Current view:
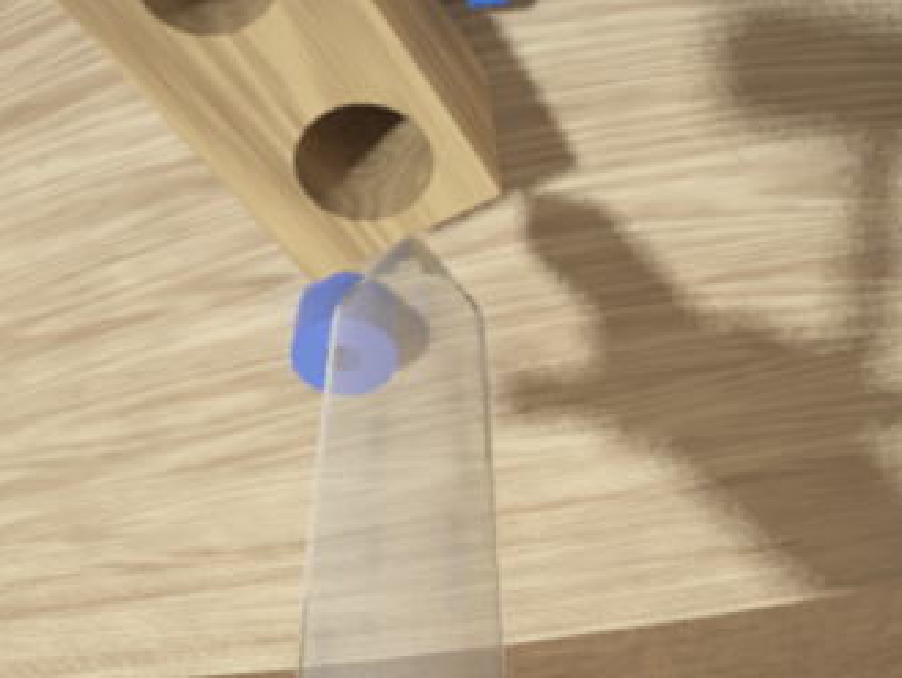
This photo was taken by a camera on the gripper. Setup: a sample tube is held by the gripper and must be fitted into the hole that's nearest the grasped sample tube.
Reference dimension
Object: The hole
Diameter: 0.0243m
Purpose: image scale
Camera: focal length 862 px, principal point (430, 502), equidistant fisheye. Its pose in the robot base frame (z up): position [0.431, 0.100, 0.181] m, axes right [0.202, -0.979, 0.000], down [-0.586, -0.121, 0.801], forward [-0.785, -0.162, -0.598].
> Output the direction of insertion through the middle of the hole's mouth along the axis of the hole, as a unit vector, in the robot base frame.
[0.00, 0.00, -1.00]

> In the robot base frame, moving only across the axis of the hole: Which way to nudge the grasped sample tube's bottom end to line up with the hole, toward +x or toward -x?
+x

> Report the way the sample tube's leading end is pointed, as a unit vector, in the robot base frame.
[0.00, 0.00, -1.00]

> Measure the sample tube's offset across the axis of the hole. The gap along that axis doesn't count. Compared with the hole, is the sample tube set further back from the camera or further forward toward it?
Further back

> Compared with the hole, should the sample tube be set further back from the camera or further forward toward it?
Further forward

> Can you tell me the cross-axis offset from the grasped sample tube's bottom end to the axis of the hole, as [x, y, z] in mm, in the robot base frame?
[9.0, 10.1, 0.0]

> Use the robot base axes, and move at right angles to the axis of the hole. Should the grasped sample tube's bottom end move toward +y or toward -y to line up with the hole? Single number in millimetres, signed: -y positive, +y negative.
-10.1
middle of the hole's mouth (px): (363, 164)
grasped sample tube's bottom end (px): (410, 250)
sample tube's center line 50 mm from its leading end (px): (404, 481)
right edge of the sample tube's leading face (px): (427, 251)
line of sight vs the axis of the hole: 31.1 degrees
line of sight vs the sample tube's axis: 36.6 degrees
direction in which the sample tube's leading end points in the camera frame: [0.00, -0.80, 0.60]
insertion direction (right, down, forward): [0.00, -0.80, 0.60]
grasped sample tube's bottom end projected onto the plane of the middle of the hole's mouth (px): (411, 215)
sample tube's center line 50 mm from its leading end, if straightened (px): (404, 481)
